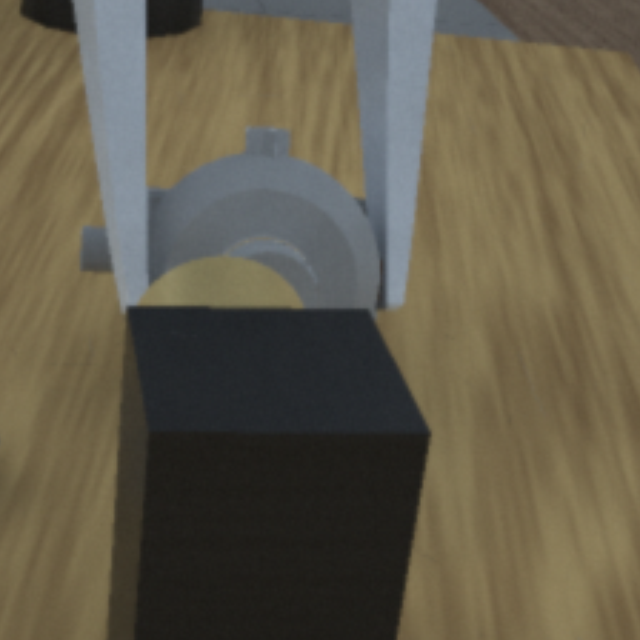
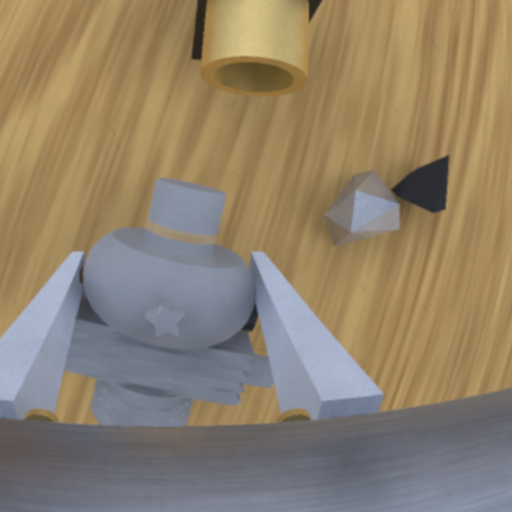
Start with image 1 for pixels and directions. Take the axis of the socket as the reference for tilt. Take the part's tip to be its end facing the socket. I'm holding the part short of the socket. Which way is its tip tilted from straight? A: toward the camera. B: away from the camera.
A

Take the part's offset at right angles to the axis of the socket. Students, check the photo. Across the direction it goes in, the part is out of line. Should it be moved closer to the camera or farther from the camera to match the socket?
Closer

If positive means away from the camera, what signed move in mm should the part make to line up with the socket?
-11.1 mm

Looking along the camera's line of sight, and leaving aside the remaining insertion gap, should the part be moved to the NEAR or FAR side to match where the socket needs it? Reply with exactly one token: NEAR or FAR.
NEAR

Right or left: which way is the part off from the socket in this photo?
It's off to the right.
